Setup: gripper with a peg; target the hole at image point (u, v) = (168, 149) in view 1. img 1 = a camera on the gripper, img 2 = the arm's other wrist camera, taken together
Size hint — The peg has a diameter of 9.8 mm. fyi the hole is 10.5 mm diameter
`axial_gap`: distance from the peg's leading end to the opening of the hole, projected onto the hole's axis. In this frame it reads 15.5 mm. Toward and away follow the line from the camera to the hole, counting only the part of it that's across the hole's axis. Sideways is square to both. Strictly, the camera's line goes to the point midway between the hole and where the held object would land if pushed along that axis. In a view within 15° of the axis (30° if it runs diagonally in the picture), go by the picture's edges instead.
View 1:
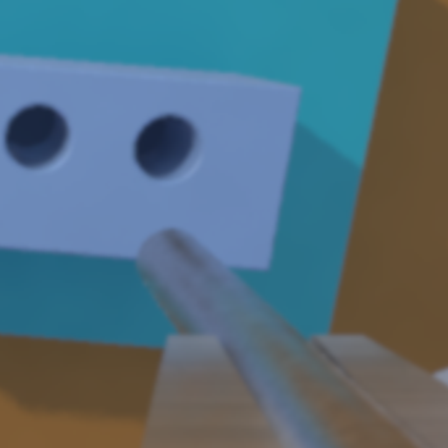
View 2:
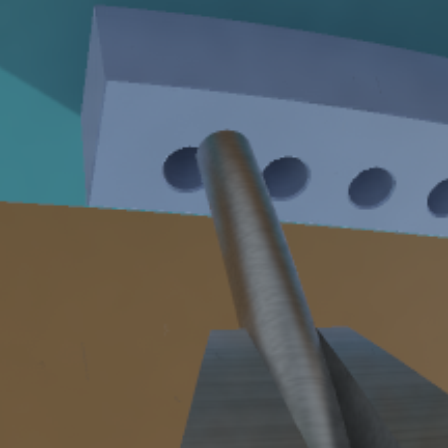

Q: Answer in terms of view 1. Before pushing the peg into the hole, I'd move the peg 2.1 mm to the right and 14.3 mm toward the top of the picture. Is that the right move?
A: Yes. It's already straight, so go ahead.
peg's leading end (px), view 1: (170, 260)
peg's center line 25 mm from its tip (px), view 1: (215, 313)
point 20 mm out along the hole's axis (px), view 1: (199, 169)
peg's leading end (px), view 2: (224, 154)
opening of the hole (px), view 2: (188, 170)
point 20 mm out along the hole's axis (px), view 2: (205, 234)
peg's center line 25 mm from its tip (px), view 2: (255, 252)
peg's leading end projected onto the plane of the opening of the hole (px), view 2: (208, 108)
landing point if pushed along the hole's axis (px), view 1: (149, 235)
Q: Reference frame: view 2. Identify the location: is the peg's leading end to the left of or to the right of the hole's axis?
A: right
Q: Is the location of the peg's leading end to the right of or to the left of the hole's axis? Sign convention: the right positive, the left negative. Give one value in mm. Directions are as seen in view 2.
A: 7.2
